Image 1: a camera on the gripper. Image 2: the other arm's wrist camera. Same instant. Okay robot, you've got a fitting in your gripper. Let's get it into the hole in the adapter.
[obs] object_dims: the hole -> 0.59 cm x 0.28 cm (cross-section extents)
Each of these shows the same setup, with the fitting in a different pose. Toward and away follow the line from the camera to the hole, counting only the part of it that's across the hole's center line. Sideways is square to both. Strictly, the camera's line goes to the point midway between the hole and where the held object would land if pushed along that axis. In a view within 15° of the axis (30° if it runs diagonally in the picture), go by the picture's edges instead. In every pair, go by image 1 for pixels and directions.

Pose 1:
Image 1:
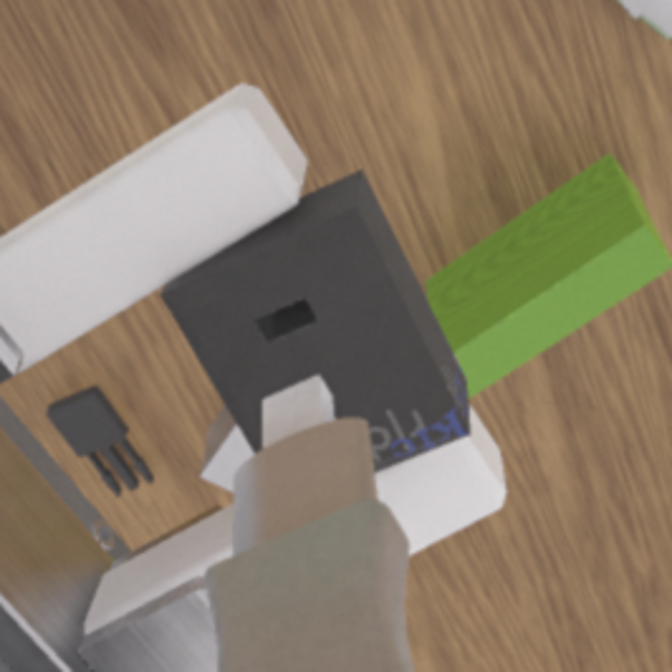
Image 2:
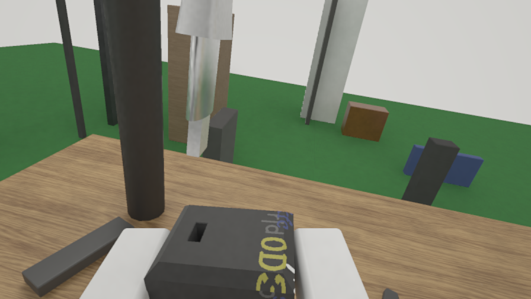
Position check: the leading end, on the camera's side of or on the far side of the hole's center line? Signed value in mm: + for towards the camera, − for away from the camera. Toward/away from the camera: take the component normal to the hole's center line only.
1

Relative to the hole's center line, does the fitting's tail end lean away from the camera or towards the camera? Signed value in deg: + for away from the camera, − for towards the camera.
4

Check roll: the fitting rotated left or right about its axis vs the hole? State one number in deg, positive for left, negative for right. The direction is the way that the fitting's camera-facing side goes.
0
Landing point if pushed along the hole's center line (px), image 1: [314, 315]
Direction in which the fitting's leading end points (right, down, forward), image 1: [-0.11, -0.51, 0.85]

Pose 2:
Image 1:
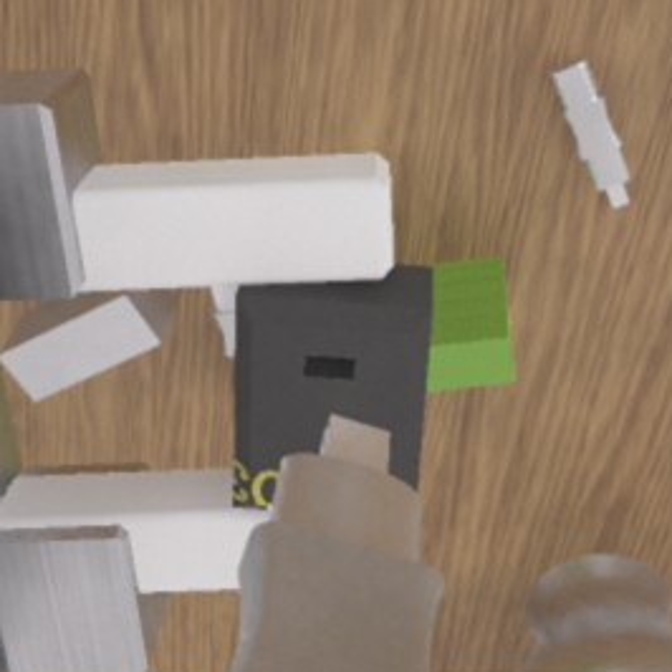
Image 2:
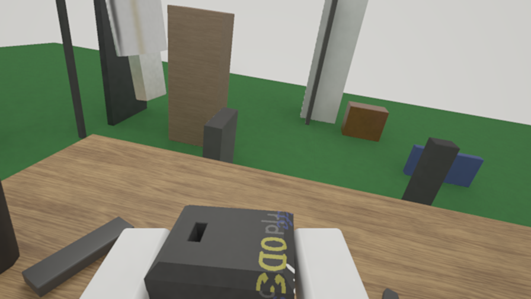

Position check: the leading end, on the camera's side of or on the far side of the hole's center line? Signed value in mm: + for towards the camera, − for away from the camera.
8

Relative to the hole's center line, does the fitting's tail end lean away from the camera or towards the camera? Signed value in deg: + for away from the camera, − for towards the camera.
0

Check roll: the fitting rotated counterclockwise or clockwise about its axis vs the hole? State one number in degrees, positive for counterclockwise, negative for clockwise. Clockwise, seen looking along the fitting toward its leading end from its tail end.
-15
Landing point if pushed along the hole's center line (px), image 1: [369, 309]
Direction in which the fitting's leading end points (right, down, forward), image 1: [0.02, -0.42, 0.91]

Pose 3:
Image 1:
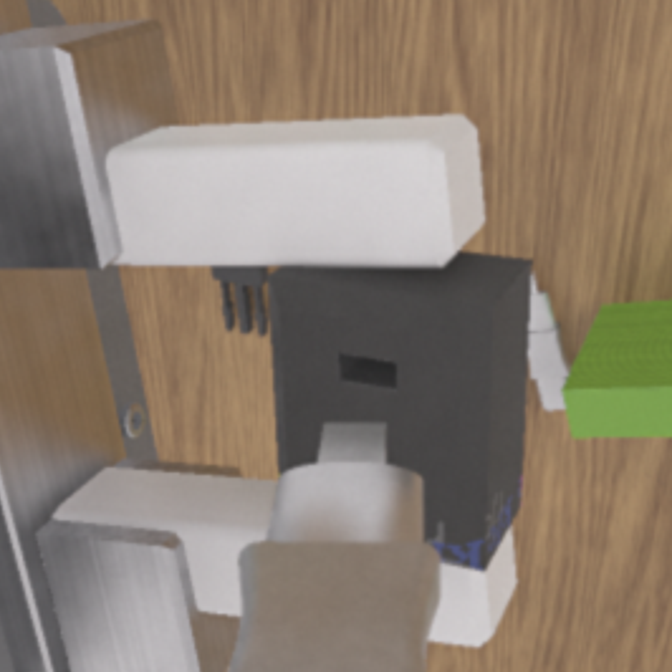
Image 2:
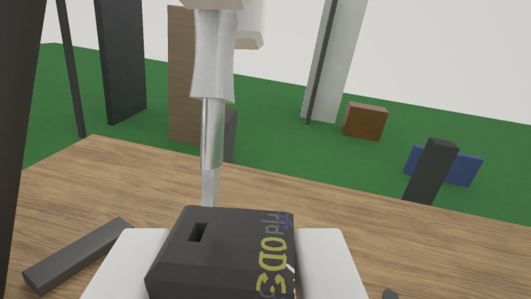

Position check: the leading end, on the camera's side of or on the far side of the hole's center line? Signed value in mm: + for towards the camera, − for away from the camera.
-1

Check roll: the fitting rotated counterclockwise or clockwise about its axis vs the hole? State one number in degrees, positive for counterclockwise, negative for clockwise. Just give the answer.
0
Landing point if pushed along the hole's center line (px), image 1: [383, 402]
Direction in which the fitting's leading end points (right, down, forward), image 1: [0.02, -0.42, 0.91]
